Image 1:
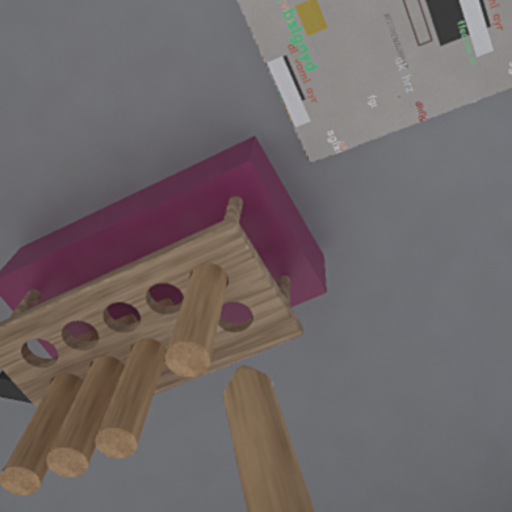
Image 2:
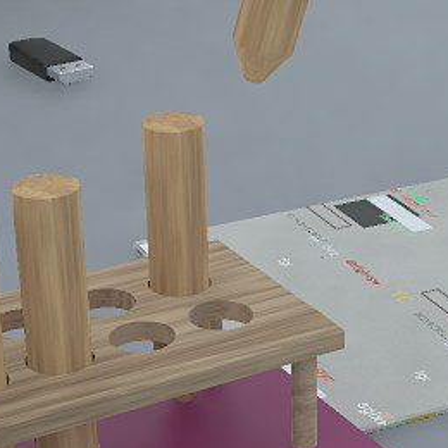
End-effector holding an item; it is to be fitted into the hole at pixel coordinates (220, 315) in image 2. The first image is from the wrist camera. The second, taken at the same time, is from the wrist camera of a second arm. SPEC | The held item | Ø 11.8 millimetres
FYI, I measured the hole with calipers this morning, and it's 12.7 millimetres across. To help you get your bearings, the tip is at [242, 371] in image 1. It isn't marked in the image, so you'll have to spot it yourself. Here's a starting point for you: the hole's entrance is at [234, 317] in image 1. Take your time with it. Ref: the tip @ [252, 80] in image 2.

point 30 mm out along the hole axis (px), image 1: [221, 391]
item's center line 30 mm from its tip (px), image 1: [271, 478]
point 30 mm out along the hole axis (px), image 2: [216, 167]
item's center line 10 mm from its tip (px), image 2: [267, 29]
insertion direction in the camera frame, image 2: [0.01, 0.87, 0.50]
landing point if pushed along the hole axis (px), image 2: [255, 274]
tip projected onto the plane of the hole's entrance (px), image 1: [255, 272]
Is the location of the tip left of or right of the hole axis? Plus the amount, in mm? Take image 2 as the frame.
right, 7.0 mm
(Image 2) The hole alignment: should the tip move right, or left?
left
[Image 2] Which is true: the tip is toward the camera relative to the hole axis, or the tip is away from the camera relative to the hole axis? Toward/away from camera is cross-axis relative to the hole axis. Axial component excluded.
away
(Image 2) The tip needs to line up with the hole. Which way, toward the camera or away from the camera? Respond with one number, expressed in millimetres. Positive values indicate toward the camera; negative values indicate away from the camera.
+18.1
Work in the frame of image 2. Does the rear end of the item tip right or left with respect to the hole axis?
right
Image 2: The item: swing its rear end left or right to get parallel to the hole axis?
left
